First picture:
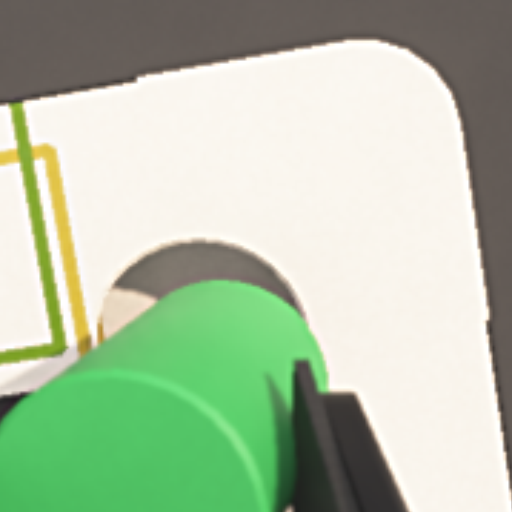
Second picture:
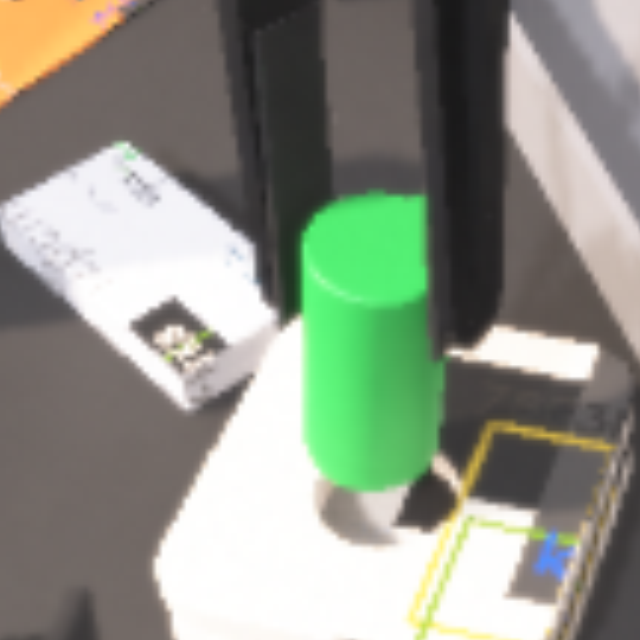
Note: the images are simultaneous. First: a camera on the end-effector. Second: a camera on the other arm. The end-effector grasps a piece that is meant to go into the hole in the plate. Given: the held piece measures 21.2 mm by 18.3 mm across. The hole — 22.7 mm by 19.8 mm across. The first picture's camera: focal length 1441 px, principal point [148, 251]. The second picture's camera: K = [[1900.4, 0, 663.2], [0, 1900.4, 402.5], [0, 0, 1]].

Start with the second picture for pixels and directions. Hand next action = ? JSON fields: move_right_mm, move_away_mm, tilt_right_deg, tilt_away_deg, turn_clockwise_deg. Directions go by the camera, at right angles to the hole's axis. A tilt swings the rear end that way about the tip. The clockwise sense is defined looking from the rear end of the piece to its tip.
{"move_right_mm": 1.1, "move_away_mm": -2.5, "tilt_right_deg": -7, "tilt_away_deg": 5, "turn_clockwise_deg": -21}
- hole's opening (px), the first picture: [198, 349]
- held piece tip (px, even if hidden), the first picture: [223, 385]
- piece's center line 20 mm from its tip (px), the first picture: [177, 443]
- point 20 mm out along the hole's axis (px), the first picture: [190, 399]
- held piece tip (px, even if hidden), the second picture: [371, 438]
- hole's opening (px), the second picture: [387, 490]
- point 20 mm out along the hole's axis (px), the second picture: [372, 393]
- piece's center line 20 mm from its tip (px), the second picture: [375, 344]
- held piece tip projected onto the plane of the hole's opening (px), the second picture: [377, 478]
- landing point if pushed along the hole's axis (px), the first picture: [224, 365]
